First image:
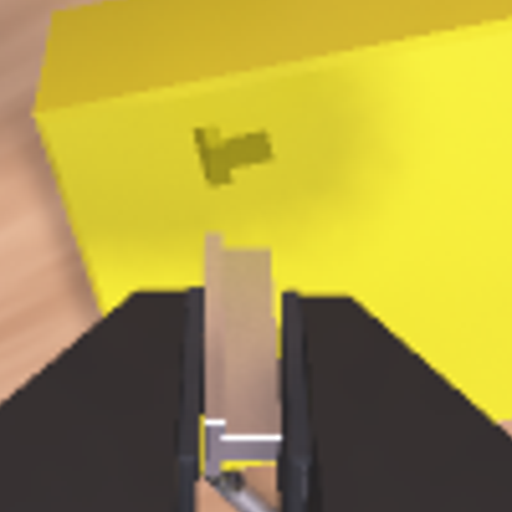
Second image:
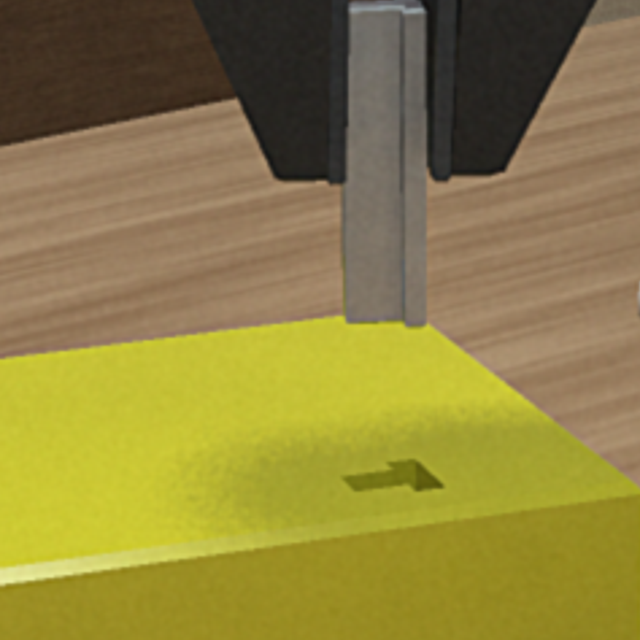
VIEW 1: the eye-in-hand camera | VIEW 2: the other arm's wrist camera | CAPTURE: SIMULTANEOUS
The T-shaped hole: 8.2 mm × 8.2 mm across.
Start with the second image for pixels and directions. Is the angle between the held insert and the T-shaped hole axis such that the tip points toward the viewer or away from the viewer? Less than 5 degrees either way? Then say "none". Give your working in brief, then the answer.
If it were straight, the held insert would be seen about 72° from end-on
It's seen about 72° from end-on
Its back end leans 72 - 72 = 0°
Final answer: none
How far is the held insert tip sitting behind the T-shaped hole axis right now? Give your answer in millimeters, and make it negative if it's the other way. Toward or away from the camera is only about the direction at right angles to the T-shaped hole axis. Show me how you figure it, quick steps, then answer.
The second image: tip at (383, 318), T-shaped hole at (389, 478)
The first image: tip at (236, 258), T-shaped hole at (235, 152)
Let g be the gap along the axis, d the offset away from the second image's camera, and s the offset to the right in the second image
s ≈ -0.4 mm
In the second image it looks 14.9 mm out along the axis: 0.93 g + 0.36 d = 14.9
In the first image it looks 11.4 mm out along the axis: 0.54 g + 0.83 d - 0.14 s = 11.4
Solving: g = 14.3 mm, d = 4.3 mm
Final answer: 4.3
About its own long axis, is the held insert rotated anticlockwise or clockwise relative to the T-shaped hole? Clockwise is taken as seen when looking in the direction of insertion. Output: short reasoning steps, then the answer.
Across its tip, its midline runs from (344, 320) to (422, 317)
Matched to the T-shaped hole, that would run from (346, 323) to (419, 314)
So it's rolled about 14° clockwise
Final answer: Clockwise
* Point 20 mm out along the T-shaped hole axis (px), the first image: (238, 258)
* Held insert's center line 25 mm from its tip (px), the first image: (241, 418)
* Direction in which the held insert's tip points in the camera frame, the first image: [0.01, -0.49, 0.87]
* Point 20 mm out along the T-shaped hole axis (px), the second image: (387, 272)
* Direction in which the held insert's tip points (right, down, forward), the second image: [0.06, 0.93, 0.36]
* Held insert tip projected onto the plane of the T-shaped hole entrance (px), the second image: (384, 462)
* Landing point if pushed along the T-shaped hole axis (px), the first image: (234, 183)
